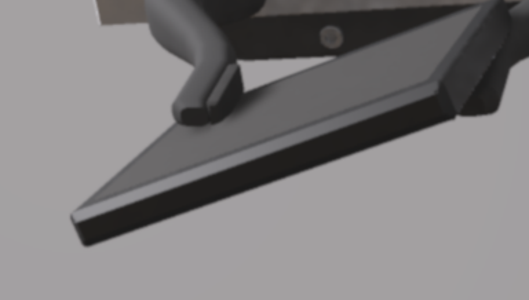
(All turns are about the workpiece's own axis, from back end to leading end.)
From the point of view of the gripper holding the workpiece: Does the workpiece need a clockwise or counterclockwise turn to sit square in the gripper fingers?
Counterclockwise
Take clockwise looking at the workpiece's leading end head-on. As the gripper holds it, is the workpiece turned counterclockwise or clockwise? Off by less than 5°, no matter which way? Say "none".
Counterclockwise
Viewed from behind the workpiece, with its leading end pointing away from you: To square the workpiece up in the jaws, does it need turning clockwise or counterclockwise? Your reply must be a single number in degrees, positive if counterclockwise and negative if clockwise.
+18
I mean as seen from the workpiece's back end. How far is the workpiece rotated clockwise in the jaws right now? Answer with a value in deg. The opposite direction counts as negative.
+18
